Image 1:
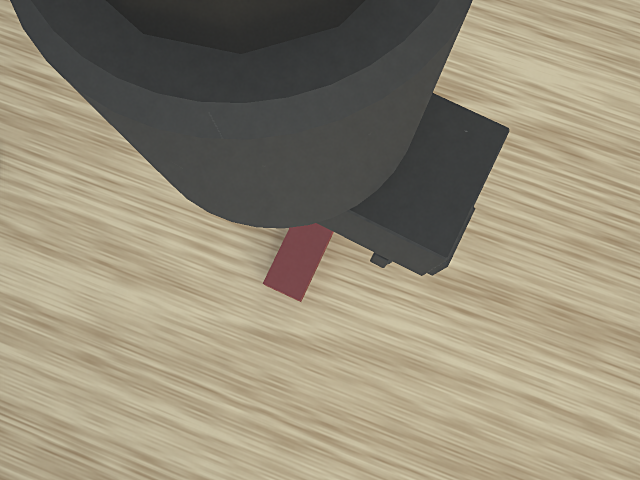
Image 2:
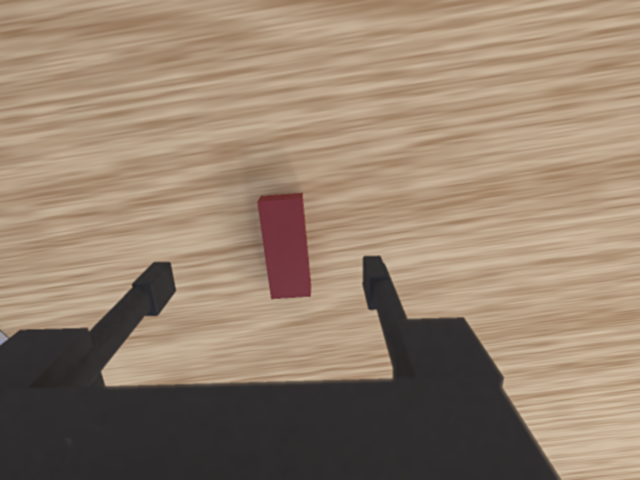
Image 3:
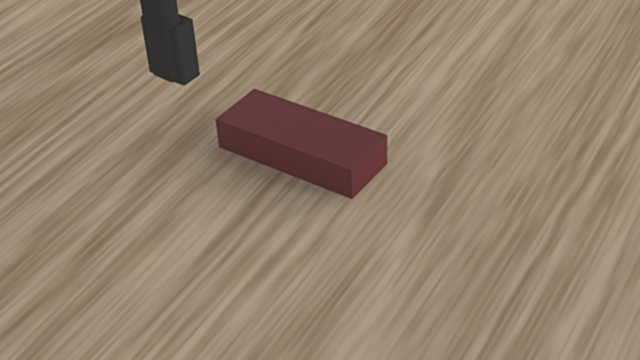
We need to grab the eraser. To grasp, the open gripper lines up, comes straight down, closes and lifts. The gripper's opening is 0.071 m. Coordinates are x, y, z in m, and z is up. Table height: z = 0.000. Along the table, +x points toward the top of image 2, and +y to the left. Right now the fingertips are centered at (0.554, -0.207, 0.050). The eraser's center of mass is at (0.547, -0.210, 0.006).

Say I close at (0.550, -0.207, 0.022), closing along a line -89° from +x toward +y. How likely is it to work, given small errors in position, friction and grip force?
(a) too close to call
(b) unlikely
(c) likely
b
